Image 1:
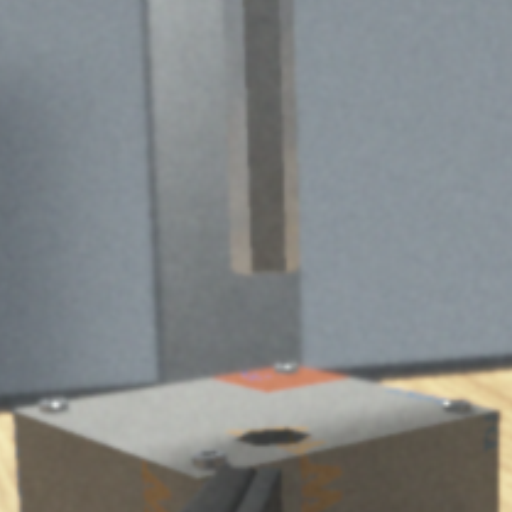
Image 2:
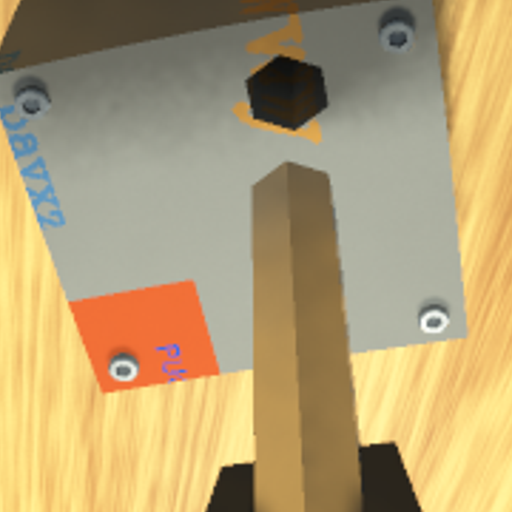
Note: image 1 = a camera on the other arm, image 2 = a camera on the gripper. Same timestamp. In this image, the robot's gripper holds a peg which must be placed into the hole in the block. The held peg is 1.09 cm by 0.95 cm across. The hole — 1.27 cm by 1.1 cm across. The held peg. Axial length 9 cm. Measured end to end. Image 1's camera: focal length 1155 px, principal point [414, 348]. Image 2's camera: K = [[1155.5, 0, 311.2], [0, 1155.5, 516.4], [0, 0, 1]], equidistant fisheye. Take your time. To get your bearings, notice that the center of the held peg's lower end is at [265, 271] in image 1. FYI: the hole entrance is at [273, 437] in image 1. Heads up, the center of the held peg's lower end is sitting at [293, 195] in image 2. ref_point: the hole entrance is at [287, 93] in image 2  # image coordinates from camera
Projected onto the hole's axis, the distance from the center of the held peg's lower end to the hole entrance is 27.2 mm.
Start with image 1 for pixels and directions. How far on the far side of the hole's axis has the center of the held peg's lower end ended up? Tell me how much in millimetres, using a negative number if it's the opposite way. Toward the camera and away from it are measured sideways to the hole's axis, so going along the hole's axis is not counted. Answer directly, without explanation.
0.5

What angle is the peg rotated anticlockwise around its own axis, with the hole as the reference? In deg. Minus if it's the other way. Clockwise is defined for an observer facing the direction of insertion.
0
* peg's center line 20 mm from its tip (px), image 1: [262, 145]
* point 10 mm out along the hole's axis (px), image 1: [271, 377]
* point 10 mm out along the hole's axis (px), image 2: [289, 125]
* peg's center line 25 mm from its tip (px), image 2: [301, 317]
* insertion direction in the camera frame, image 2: [-0.04, -0.74, 0.67]
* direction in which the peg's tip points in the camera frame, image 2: [-0.04, -0.74, 0.67]
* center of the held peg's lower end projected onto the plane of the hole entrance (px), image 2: [288, 97]
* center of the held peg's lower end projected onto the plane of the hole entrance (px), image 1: [270, 436]
